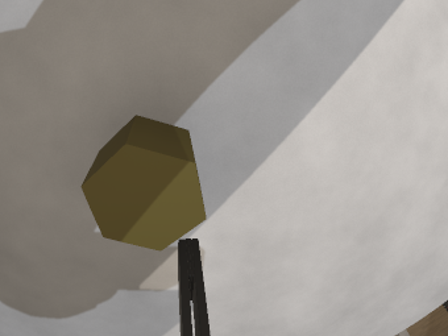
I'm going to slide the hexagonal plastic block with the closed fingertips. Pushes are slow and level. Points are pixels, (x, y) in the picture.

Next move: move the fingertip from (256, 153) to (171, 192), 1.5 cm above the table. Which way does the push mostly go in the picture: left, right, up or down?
left

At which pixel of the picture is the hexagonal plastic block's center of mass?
(147, 181)

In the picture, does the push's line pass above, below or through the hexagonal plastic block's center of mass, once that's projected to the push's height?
Below it

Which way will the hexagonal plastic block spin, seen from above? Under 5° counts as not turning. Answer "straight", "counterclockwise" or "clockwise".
clockwise
